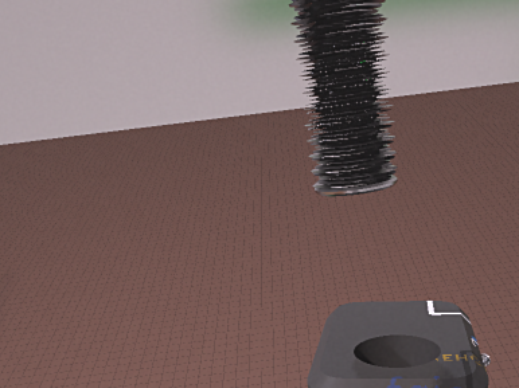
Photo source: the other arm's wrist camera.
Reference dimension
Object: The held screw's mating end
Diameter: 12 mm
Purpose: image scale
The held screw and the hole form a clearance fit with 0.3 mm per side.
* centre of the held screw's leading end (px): (356, 188)
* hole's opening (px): (396, 350)
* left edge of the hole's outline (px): (353, 351)
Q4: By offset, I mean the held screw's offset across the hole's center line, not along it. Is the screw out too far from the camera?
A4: Yes
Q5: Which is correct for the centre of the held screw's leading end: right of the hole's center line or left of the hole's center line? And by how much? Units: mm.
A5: left, 5 mm
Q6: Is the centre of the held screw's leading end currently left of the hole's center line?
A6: yes
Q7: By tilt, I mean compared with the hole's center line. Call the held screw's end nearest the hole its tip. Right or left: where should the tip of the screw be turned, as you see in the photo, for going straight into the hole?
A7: left
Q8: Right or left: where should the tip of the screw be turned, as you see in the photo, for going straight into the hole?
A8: left
